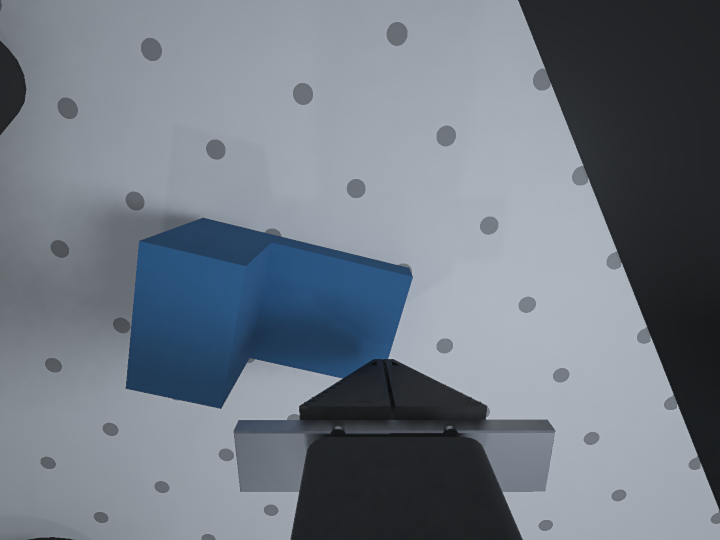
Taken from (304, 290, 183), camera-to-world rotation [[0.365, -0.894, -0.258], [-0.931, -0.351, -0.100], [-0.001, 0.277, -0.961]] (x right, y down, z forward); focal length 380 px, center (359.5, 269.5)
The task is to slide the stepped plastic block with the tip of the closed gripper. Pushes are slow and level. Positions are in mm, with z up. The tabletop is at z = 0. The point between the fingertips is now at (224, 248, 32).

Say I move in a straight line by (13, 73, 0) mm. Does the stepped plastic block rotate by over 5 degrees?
Yes

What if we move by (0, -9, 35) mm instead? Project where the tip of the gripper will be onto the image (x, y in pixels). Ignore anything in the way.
(413, 428)
